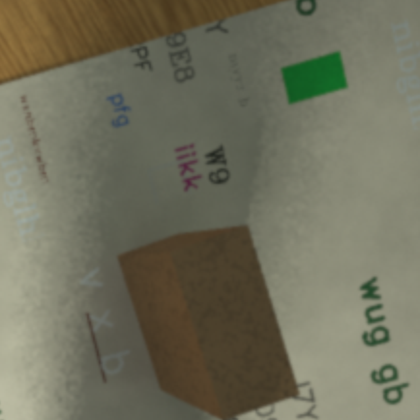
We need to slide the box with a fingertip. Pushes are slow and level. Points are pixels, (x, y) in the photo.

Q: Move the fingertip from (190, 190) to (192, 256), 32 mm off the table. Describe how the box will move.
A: It slides along with almost no turn.

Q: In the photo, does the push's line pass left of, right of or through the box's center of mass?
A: Through it

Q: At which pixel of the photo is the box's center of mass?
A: (198, 317)

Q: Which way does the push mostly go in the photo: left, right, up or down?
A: down
